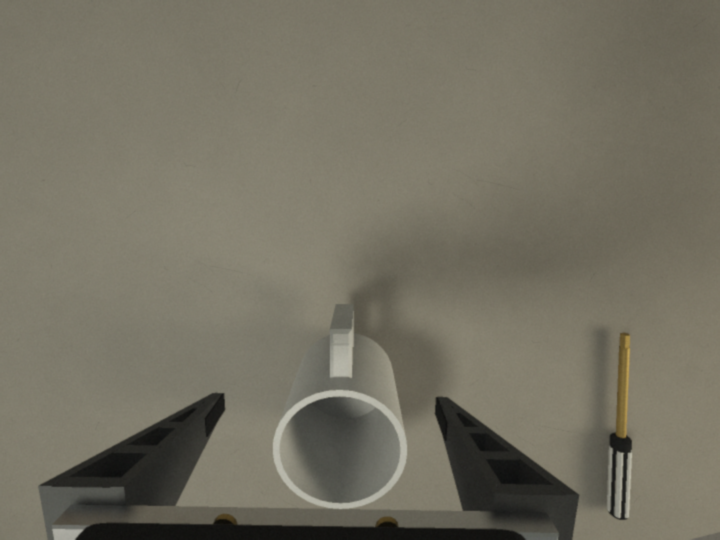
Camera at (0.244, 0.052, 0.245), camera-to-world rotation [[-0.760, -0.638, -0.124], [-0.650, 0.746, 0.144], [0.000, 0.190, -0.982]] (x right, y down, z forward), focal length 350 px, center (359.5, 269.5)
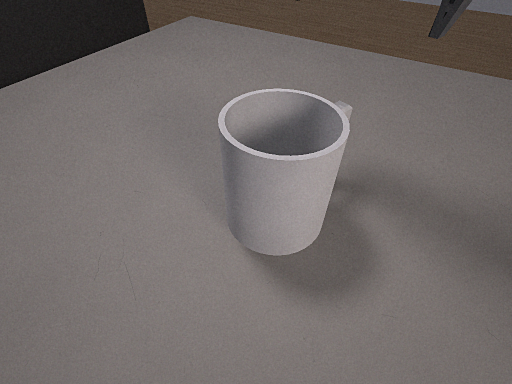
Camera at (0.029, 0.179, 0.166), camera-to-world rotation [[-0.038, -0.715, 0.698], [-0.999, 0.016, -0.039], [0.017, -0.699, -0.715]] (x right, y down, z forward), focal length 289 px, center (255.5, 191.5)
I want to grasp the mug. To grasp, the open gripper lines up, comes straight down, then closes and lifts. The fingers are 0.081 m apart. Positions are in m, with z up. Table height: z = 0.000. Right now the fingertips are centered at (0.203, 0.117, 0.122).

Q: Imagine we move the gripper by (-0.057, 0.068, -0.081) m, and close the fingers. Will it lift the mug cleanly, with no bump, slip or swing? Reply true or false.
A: false

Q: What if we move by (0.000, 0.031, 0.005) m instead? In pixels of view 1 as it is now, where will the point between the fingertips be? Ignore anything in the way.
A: (278, 464)

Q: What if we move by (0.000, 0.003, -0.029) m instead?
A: (331, 371)

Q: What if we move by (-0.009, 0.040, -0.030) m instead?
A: (297, 434)

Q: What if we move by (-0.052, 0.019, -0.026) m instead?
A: (391, 464)
